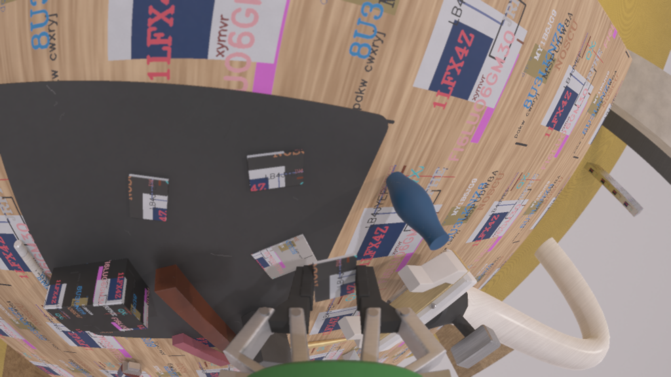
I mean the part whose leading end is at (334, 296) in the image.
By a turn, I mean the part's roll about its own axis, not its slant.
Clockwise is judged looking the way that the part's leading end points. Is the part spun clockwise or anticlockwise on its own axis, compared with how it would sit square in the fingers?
anticlockwise
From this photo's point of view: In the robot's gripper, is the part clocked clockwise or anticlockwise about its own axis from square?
anticlockwise
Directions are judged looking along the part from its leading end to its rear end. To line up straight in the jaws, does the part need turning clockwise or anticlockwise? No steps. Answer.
anticlockwise
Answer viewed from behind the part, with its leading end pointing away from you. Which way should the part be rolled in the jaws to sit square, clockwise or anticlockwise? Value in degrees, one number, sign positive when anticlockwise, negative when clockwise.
-18
